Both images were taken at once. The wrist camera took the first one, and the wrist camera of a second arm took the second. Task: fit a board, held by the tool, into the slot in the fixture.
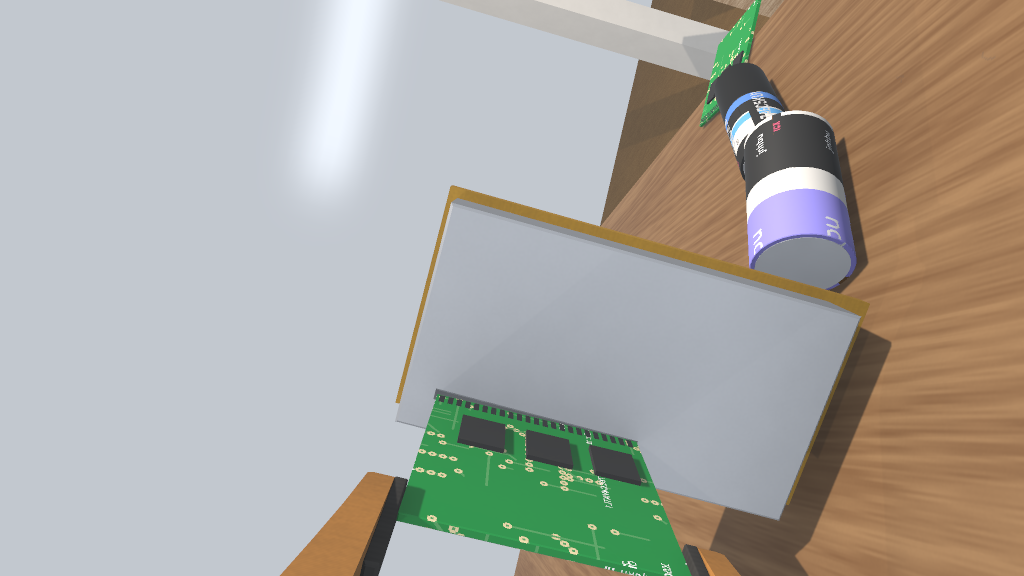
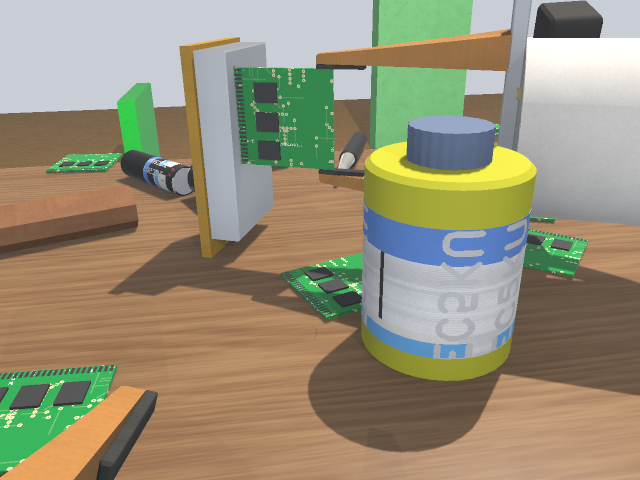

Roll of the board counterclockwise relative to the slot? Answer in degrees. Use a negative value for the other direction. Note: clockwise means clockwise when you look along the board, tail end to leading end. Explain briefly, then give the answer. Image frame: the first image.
Across its leading end, its midline runs from (438, 397) to (633, 444)
Matched to the slot, that would run from (439, 395) to (632, 446)
So it's rolled about 1° counterclockwise
Answer: 1
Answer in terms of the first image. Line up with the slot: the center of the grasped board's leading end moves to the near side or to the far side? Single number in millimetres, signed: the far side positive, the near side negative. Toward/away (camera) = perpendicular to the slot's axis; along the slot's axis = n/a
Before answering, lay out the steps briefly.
The first image: leading end at (536, 420), slot at (536, 420)
The second image: leading end at (238, 116), slot at (237, 116)
Let g be the gap along the axis, d the offset away from the first image's camera, and s the offset to the right in the first image
s ≈ 0.1 mm
In the first image it looks 0.1 mm out along the axis: 0.4 g + 0.92 d = 0.1
In the second image it looks 0.2 mm out along the axis: 0.91 g - 0.34 d + 0.22 s = 0.2
Solving: g = 0.2 mm, d = 0.0 mm
Answer: 0.0
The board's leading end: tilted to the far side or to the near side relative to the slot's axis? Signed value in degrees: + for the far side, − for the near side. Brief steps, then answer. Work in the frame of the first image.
If it were straight, the board would be seen about 24° from end-on
It's seen about 24° from end-on
Its tail end leans 24 - 24 = 0°
Answer: 0
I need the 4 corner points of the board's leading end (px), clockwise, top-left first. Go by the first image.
(439, 394), (634, 440), (632, 447), (437, 400)
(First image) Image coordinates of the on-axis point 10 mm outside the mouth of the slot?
(537, 439)
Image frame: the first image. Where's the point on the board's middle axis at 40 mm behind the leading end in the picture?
(543, 519)
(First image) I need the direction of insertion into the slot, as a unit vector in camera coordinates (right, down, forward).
[0.00, -0.20, 0.98]
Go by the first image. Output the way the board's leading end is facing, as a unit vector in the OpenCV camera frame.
[0.01, -0.21, 0.98]
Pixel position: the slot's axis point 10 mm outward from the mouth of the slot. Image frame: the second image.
(256, 117)
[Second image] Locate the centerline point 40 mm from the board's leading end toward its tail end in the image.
(316, 120)
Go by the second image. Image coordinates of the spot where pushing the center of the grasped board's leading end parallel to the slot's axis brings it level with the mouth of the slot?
(237, 116)
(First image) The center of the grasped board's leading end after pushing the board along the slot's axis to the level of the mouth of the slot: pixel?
(536, 420)
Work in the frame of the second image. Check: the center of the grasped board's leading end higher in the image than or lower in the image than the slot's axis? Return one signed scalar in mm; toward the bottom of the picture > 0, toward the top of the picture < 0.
0.1
